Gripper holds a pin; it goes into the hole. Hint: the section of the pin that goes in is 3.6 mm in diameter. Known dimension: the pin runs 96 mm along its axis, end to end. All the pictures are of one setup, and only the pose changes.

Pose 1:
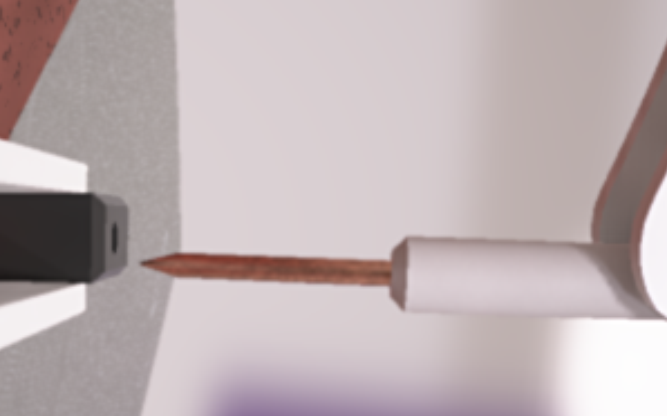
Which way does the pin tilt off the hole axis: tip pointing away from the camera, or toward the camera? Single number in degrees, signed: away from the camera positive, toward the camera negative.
5
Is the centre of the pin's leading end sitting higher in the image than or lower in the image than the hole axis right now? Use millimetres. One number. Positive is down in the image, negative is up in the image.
3.6
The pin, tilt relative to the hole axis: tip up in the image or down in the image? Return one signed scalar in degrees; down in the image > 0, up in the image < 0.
-1
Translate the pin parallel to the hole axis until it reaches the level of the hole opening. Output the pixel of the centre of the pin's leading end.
[114, 262]

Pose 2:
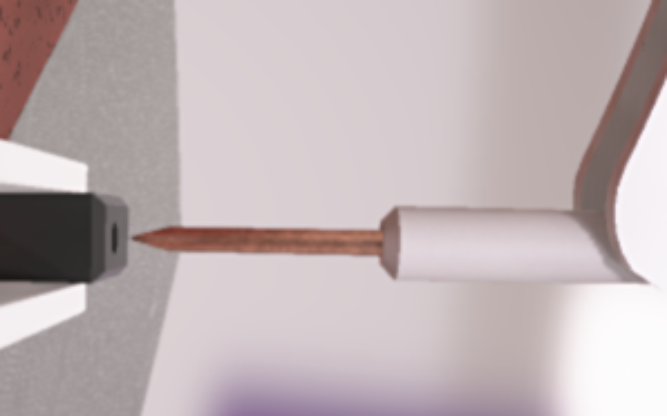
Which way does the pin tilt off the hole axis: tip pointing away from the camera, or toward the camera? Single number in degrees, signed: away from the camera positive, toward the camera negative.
0
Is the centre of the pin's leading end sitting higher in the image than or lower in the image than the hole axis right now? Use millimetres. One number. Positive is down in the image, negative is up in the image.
0.0
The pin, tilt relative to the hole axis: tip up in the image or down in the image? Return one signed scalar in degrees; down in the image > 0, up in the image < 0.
0
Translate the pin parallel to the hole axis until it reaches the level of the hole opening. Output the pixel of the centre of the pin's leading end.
[114, 238]
